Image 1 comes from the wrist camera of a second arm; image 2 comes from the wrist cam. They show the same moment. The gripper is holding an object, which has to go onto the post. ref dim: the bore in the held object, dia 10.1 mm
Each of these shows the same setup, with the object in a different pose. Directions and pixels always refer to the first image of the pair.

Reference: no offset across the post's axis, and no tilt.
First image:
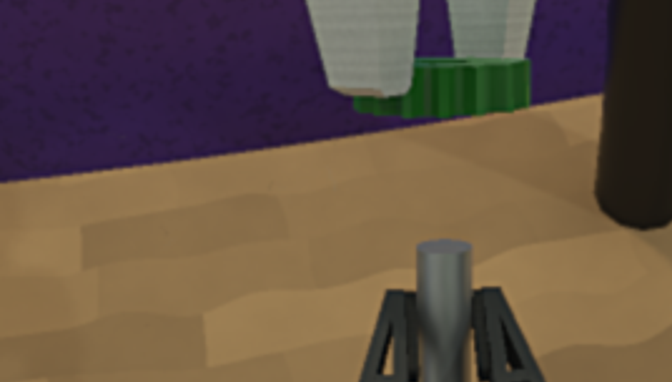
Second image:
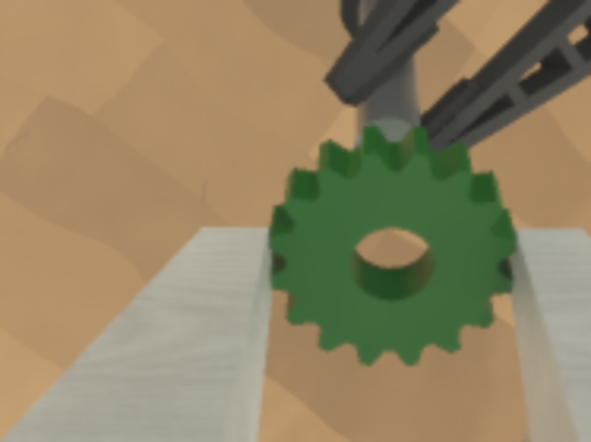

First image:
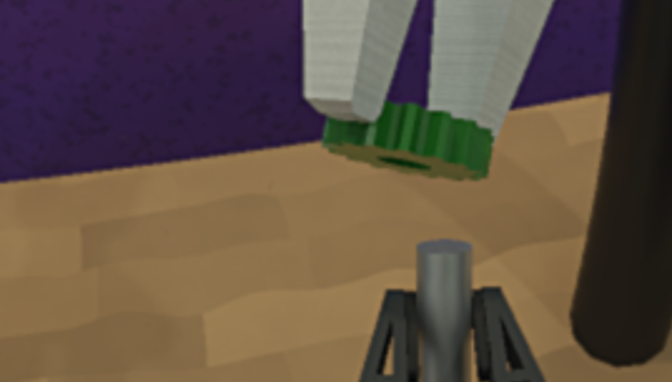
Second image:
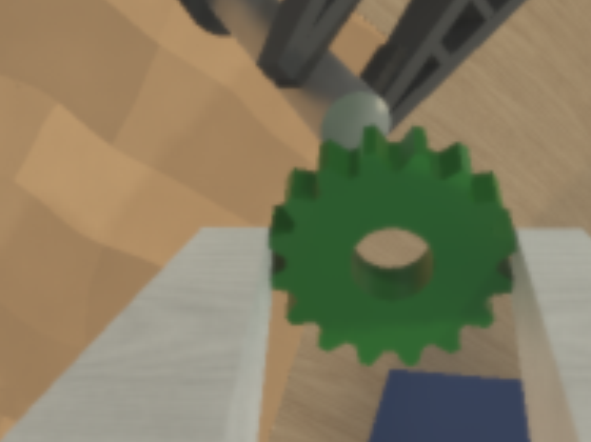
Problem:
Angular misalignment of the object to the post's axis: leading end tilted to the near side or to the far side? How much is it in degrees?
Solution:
near side, 18°
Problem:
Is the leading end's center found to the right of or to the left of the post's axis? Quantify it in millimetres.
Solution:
left, 6.9 mm
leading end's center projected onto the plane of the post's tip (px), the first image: [405, 239]
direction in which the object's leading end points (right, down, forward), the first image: [-0.20, 0.93, -0.31]

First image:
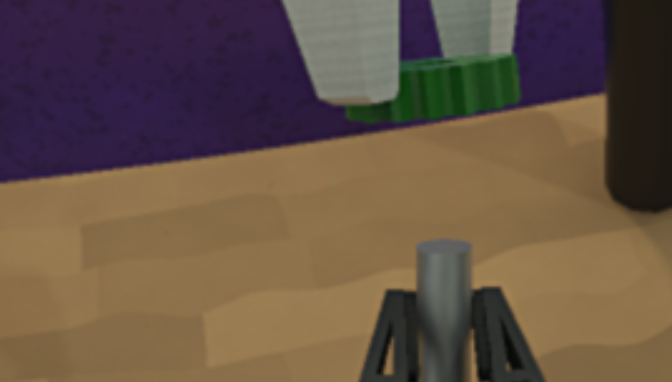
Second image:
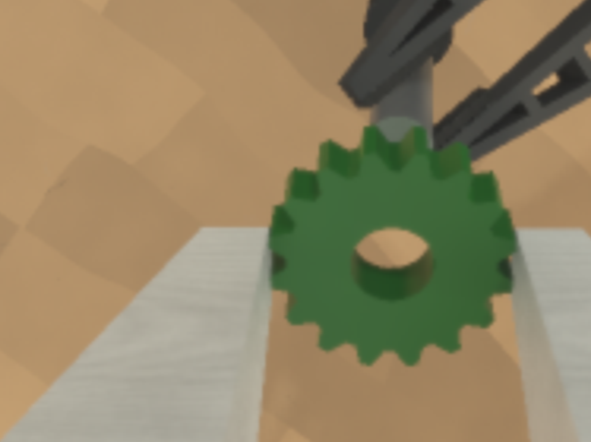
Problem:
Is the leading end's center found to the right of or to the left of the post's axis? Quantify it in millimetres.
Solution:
left, 1.5 mm
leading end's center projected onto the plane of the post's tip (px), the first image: [435, 244]
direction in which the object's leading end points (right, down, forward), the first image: [0.11, 0.99, -0.02]

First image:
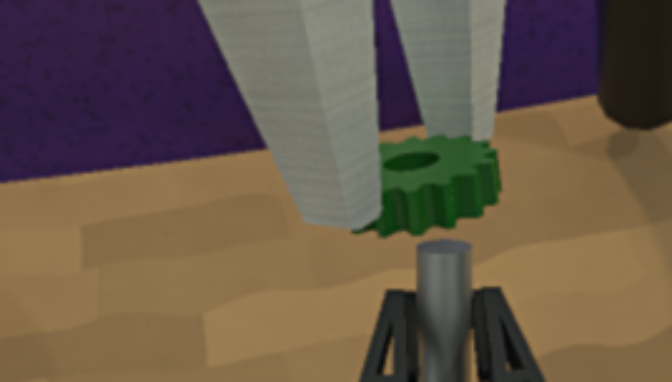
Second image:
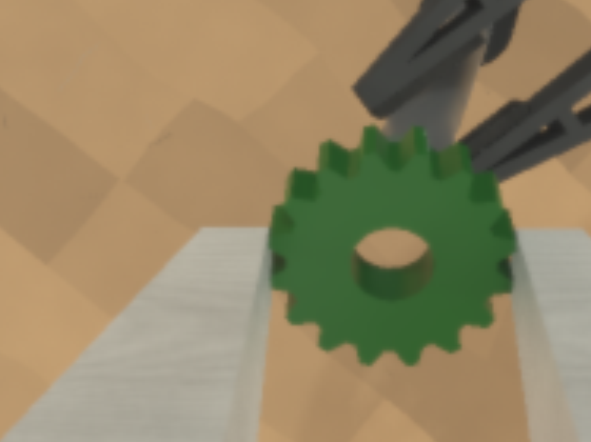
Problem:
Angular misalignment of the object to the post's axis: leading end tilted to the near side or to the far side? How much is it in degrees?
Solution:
far side, 9°
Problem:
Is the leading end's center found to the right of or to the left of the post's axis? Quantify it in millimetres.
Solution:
left, 4.6 mm
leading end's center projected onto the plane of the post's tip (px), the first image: [418, 241]
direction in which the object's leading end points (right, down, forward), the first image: [0.15, 0.98, 0.13]

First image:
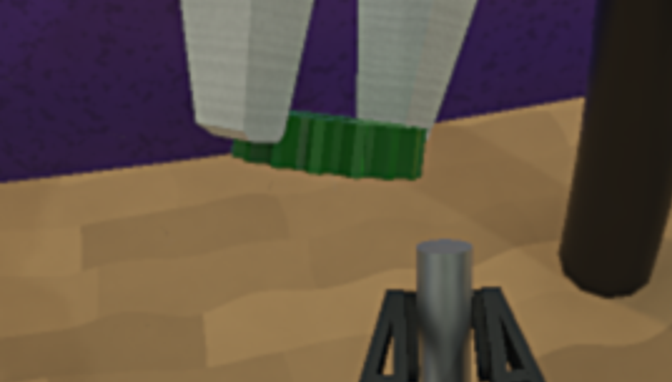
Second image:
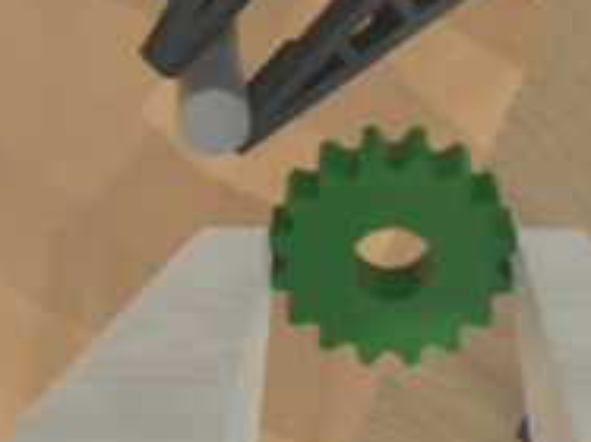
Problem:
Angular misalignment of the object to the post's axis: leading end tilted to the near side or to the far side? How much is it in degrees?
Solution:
near side, 5°
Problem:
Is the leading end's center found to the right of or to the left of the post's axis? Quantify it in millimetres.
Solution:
left, 19.3 mm
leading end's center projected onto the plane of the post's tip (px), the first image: [329, 268]
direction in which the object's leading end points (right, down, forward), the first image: [-0.11, 0.99, -0.11]

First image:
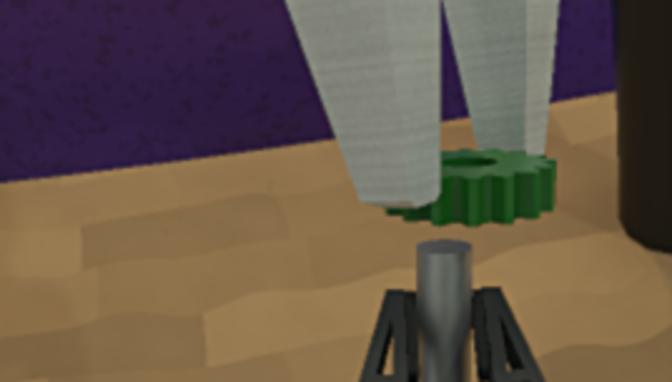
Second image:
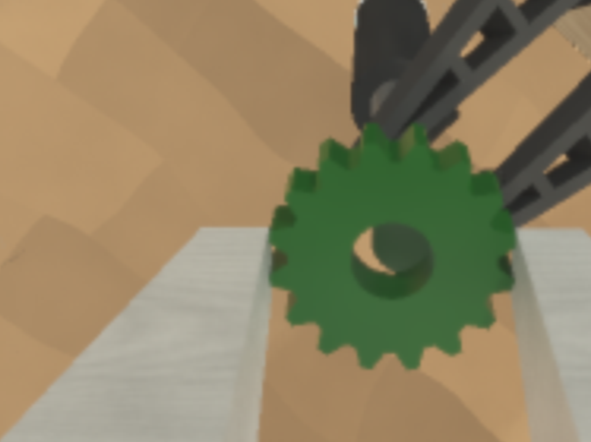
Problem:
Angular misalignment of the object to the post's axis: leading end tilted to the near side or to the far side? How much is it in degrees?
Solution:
0°
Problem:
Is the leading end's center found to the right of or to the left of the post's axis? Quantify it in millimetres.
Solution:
right, 4.4 mm
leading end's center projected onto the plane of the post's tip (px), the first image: [469, 246]
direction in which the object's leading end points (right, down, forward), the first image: [0.02, 1.00, -0.02]
